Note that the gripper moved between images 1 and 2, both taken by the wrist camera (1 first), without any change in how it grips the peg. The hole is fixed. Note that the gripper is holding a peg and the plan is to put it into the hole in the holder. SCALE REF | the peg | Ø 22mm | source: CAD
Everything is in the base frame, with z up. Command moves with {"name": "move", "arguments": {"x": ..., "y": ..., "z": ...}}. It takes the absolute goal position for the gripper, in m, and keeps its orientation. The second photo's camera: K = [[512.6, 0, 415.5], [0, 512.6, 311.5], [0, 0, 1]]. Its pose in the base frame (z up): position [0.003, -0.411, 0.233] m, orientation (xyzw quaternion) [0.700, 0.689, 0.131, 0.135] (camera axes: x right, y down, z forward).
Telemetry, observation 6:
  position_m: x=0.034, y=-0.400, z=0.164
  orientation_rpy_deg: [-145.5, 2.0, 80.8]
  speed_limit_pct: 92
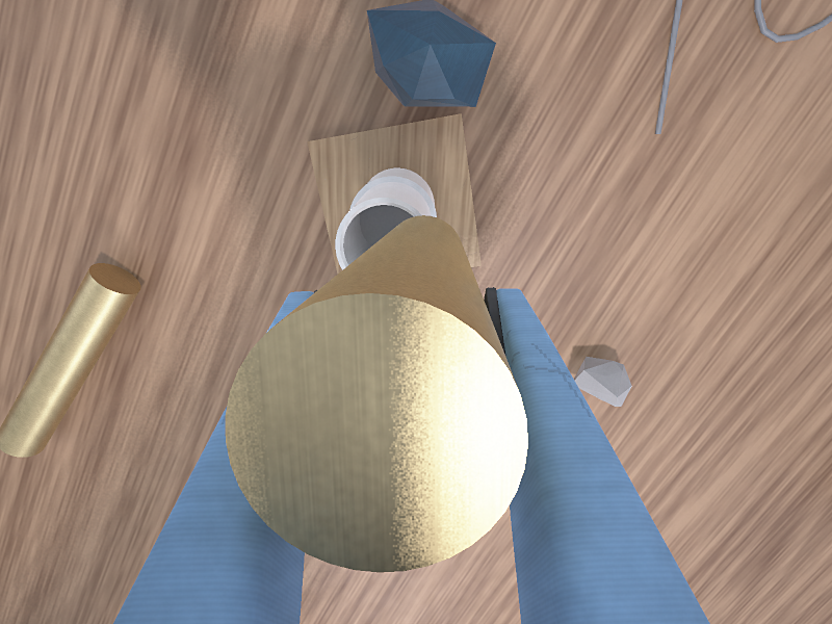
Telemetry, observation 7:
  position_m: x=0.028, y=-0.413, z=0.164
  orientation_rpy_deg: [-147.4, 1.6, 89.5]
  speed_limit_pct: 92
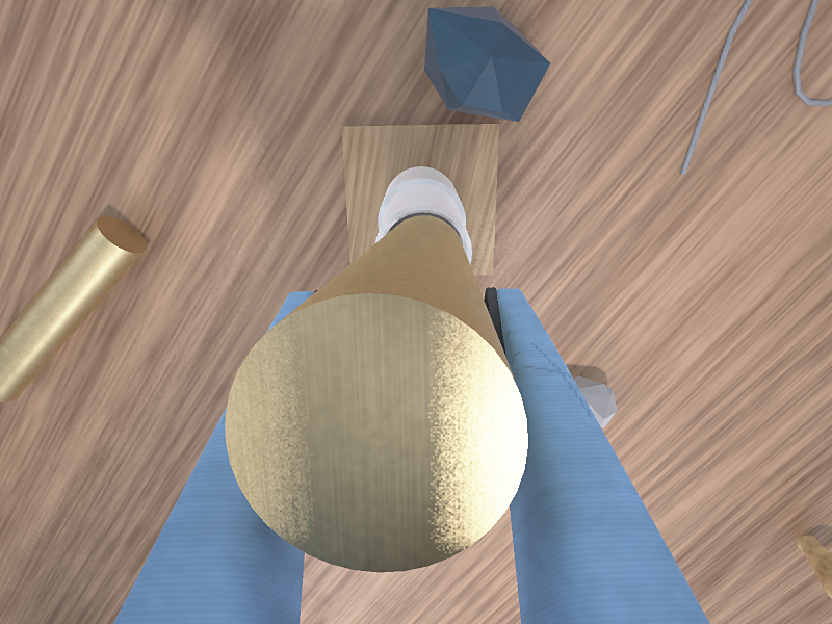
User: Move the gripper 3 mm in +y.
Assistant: {"name": "move", "arguments": {"x": 0.028, "y": -0.410, "z": 0.164}}
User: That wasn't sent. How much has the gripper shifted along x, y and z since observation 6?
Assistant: x=-0.006, y=-0.013, z=0.000
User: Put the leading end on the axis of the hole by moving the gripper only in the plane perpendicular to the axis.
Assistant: {"name": "move", "arguments": {"x": 0.030, "y": -0.413, "z": 0.164}}
